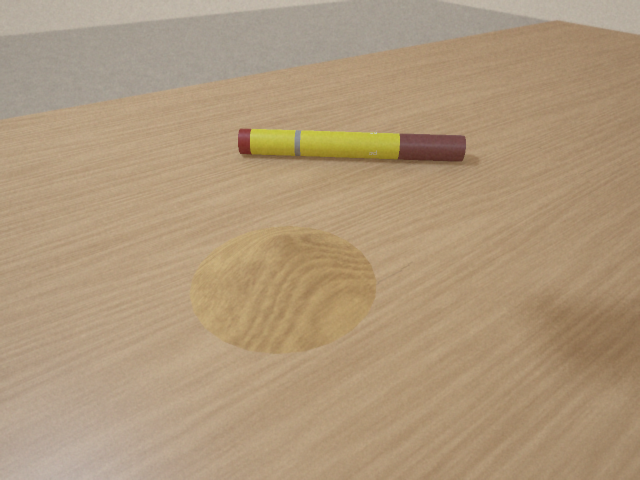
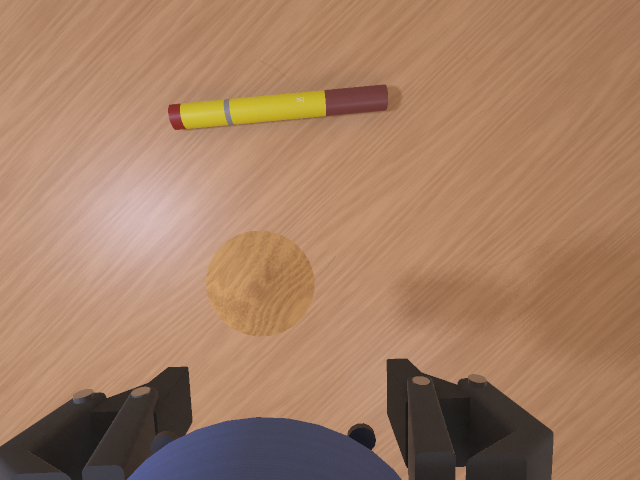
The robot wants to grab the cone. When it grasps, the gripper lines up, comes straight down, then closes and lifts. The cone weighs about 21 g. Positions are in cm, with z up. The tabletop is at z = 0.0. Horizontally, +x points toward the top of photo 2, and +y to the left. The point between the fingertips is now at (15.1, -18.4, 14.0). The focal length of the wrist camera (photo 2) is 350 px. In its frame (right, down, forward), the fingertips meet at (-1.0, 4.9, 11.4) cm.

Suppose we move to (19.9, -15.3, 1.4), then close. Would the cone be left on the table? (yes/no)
yes
